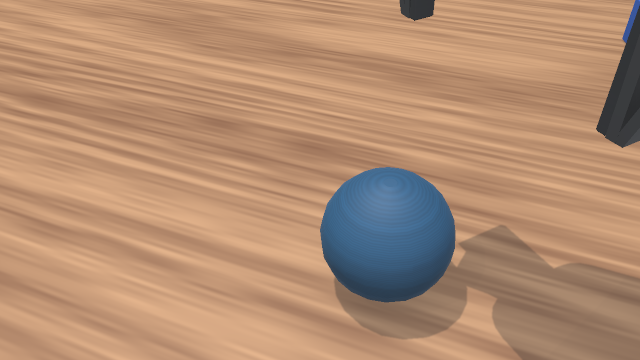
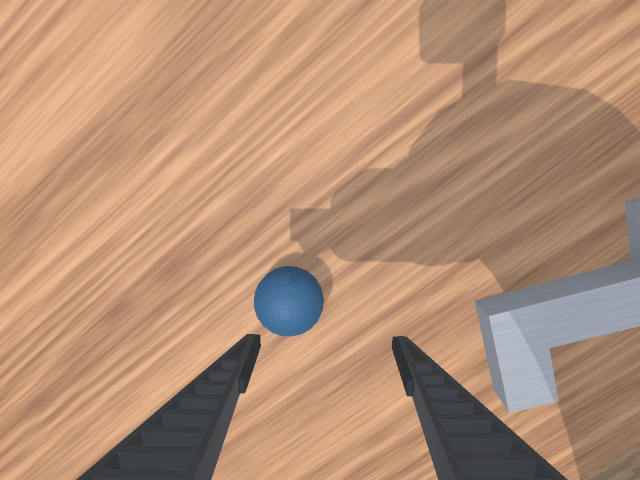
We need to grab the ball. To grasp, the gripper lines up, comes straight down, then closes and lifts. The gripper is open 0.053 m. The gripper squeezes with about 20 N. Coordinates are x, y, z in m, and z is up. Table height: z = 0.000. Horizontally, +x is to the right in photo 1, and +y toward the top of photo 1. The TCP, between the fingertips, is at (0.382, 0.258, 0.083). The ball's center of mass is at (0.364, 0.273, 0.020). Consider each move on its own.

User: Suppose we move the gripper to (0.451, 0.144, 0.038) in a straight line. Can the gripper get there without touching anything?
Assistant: Yes

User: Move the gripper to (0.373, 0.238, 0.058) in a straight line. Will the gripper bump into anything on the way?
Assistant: No.

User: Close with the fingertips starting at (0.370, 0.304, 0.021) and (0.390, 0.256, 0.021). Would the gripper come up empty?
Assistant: Yes.
